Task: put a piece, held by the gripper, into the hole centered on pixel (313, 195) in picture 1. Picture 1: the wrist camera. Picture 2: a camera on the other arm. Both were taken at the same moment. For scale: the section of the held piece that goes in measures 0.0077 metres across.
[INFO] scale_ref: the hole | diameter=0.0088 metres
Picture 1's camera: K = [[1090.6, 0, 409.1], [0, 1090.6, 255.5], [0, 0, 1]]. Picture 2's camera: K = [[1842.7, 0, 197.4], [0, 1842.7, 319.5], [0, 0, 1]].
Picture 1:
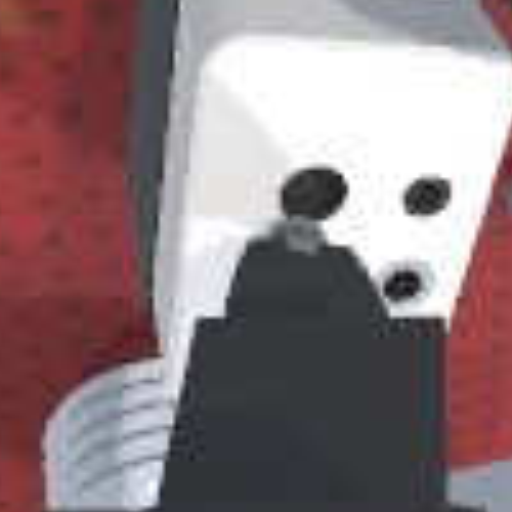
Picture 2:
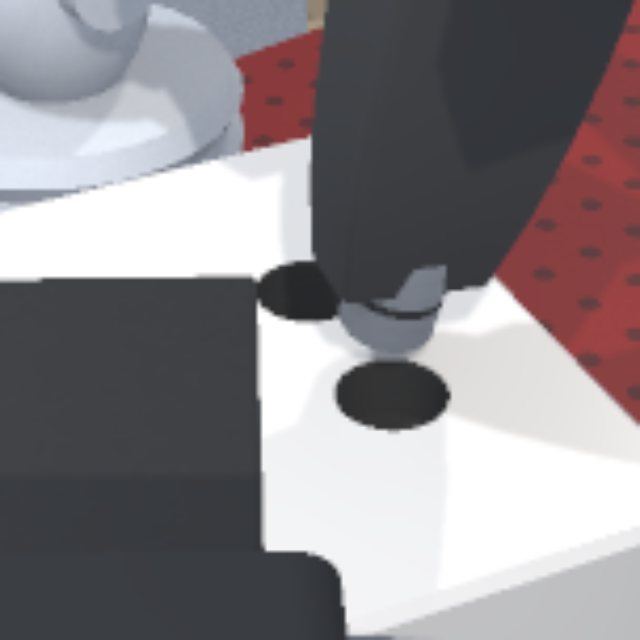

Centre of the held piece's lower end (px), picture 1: (296, 240)
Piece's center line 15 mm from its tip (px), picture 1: (301, 307)
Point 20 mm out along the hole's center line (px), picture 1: (348, 299)
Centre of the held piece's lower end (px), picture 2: (384, 323)
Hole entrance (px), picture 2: (391, 394)
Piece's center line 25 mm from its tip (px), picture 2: (463, 54)
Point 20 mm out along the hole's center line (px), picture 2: (399, 175)
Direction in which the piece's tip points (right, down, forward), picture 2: [-0.16, 0.77, 0.62]
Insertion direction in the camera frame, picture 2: [0.04, 0.81, 0.59]
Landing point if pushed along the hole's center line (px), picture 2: (384, 351)
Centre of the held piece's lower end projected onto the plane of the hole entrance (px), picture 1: (292, 227)

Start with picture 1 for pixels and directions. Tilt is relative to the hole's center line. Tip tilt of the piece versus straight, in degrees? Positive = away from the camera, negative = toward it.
+10°

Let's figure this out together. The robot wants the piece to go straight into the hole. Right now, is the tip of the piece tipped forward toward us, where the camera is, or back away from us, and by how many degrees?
Back away from us, 10 degrees.

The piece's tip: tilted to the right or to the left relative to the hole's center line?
Right

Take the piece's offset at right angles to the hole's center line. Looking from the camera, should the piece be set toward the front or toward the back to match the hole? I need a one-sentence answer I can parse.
It should be set toward the front.

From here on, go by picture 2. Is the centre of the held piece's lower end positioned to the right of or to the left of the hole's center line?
Left

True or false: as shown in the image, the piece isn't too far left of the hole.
False
